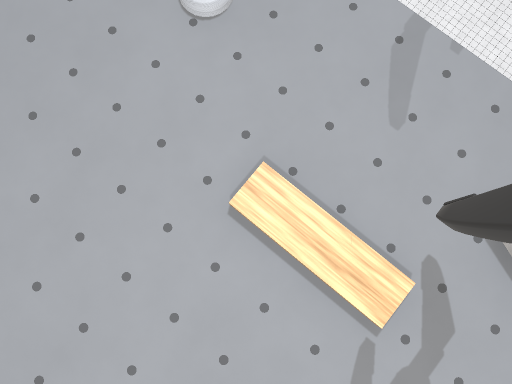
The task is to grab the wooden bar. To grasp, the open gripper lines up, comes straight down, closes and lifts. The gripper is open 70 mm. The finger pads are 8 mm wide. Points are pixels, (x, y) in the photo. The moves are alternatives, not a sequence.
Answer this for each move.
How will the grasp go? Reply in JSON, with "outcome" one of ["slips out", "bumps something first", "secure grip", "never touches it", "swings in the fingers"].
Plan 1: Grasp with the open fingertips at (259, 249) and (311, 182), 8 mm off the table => {"outcome": "secure grip"}
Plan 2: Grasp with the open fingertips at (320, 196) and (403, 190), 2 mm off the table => {"outcome": "bumps something first"}
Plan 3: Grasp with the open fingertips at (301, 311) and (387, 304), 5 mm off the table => {"outcome": "bumps something first"}
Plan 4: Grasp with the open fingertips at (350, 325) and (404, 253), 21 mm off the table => {"outcome": "never touches it"}
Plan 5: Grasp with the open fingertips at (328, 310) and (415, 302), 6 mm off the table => {"outcome": "slips out"}
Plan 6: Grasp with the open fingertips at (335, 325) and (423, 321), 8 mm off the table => {"outcome": "slips out"}
